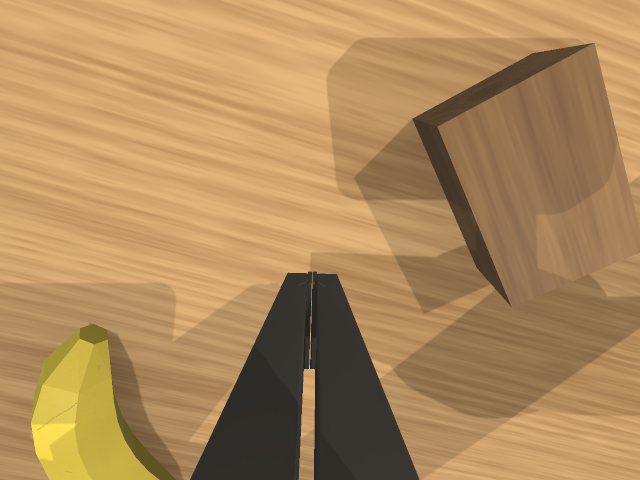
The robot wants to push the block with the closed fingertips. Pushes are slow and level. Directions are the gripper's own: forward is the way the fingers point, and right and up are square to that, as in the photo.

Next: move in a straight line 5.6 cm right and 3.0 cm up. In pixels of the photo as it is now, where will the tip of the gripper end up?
(510, 197)

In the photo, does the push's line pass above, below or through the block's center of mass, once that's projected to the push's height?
Through it

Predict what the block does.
It slides along with almost no turn.

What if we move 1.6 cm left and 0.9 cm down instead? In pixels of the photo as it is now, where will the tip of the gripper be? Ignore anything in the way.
(262, 307)

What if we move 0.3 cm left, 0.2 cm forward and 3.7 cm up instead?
(305, 162)

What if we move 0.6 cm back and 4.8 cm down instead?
(309, 416)
